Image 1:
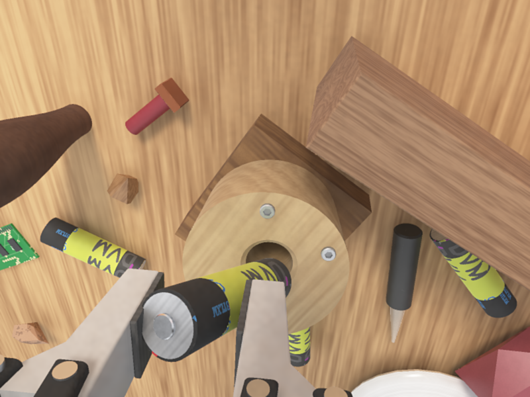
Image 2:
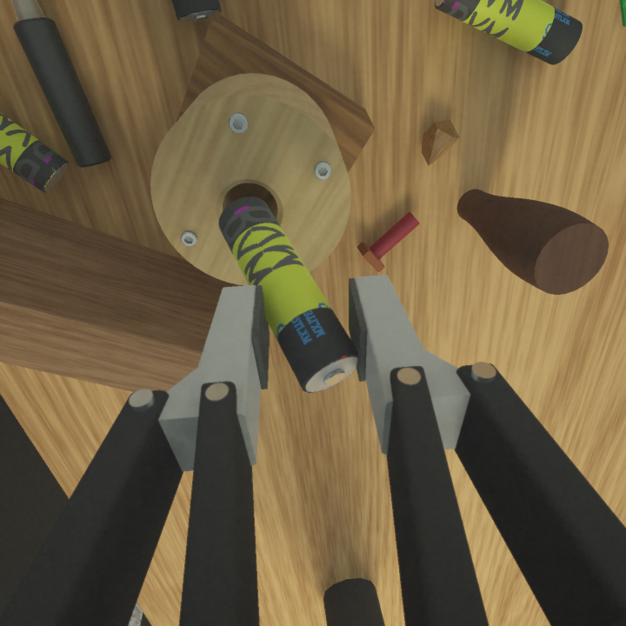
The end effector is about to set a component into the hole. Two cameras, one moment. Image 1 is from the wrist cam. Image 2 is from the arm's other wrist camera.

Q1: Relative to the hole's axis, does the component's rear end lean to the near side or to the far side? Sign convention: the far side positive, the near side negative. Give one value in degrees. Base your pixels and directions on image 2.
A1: 13

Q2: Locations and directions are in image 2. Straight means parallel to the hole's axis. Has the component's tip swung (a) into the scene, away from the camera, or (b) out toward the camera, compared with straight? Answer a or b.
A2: b

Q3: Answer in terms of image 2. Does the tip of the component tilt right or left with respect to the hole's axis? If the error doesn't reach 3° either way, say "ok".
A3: left

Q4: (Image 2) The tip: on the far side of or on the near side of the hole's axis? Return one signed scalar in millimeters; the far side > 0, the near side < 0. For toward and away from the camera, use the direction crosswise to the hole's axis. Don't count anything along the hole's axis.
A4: -1

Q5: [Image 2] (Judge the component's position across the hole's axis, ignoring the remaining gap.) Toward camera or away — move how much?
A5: 1 mm away from the camera.
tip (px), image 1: [270, 280]
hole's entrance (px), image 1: [268, 265]
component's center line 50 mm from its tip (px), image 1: [200, 310]
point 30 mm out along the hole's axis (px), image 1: [264, 310]
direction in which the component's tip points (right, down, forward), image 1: [0.41, 0.01, 0.91]
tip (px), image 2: [243, 217]
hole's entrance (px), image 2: [249, 212]
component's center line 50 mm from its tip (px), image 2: [308, 331]
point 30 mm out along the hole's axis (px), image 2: [243, 253]
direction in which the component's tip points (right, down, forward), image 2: [-0.45, -0.76, 0.47]
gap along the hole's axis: 8 mm
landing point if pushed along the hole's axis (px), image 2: [245, 207]
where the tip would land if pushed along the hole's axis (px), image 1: [271, 269]

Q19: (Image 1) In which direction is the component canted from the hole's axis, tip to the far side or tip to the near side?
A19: far side

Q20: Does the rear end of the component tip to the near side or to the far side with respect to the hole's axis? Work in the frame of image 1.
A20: near side
